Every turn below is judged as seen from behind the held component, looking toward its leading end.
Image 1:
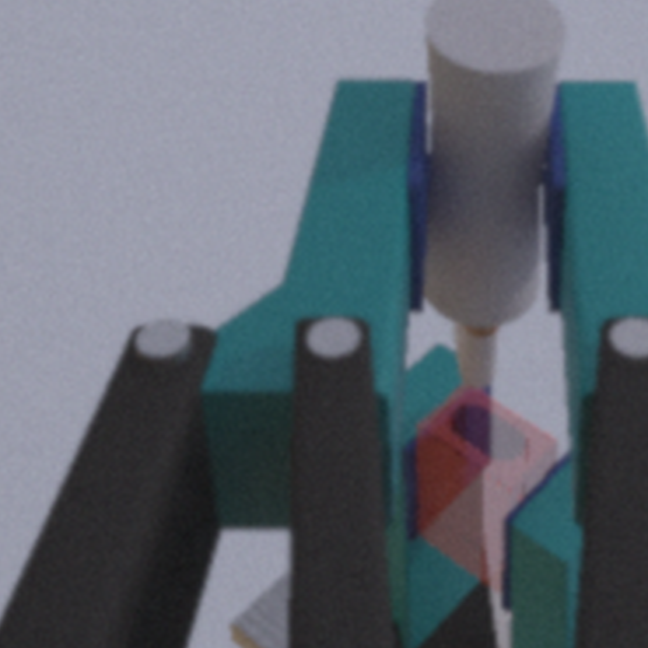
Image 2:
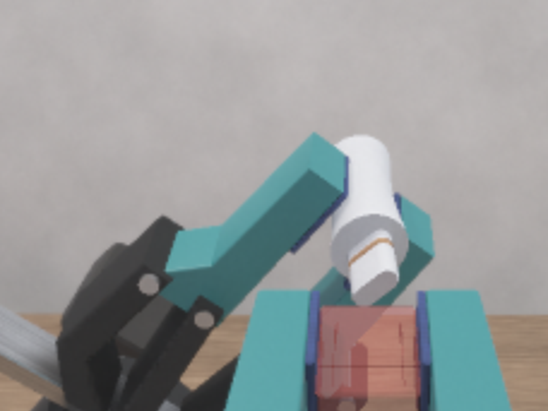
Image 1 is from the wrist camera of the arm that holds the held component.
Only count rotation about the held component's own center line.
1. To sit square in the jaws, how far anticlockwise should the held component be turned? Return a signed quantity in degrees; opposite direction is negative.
-10
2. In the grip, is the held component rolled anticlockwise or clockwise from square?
Anticlockwise
